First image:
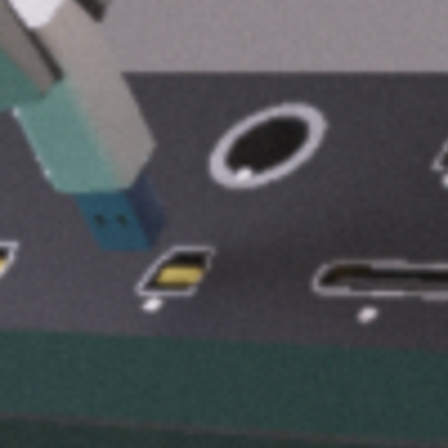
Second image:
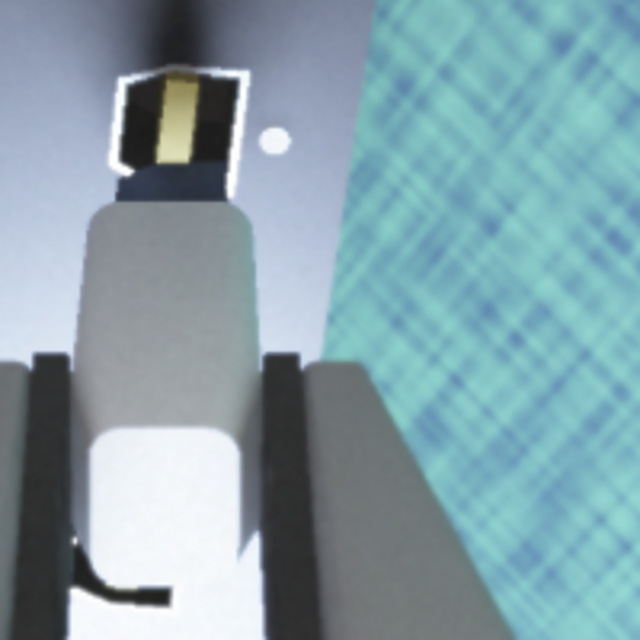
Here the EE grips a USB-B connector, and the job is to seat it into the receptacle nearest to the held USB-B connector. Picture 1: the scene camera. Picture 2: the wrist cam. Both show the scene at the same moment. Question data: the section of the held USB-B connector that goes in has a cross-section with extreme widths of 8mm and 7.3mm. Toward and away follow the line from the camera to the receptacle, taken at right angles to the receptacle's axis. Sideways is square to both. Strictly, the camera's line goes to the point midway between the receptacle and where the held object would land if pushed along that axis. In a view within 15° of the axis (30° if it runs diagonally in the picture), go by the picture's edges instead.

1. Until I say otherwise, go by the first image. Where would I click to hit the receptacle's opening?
[178, 270]
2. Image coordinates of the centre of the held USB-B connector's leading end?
[138, 232]
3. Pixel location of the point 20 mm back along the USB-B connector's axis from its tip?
[83, 122]
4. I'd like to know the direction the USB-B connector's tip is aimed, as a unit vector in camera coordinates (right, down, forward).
[0.23, 0.80, 0.55]
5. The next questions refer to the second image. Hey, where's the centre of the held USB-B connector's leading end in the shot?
[171, 216]
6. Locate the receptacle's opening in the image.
[177, 128]
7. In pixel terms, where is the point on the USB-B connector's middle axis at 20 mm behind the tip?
[168, 345]
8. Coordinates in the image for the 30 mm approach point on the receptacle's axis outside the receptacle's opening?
[179, 338]
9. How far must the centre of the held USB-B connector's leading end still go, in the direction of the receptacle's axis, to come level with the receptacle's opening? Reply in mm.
7.1 mm
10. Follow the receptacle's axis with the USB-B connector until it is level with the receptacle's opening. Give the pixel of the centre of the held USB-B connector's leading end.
[171, 171]
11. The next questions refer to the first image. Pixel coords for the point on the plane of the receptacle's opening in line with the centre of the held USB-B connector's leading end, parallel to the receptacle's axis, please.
[160, 269]
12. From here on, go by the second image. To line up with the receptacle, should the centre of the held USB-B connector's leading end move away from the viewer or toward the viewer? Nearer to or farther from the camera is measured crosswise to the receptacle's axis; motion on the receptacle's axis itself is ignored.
toward
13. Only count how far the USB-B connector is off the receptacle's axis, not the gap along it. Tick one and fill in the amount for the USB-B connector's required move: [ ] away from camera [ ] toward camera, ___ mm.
Toward camera, 3.3 mm
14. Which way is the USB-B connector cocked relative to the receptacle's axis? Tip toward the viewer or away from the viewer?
away
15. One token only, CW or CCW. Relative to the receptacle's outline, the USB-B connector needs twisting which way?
CW
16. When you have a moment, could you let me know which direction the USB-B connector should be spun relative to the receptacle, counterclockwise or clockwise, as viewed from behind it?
Clockwise
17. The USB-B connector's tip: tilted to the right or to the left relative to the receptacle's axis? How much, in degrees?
right, 1°
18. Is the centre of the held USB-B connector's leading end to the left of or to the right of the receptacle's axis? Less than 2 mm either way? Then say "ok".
ok
